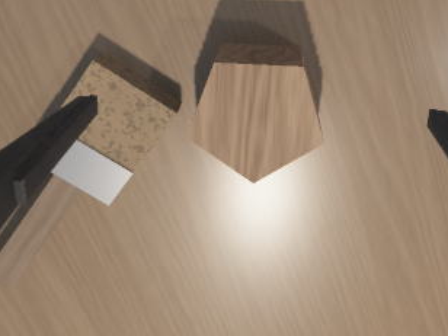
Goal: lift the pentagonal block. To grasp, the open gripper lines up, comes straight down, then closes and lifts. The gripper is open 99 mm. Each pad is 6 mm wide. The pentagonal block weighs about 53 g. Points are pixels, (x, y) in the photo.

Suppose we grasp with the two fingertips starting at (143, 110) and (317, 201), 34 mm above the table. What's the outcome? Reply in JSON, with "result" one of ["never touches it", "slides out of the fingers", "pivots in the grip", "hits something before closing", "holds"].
{"result": "never touches it"}
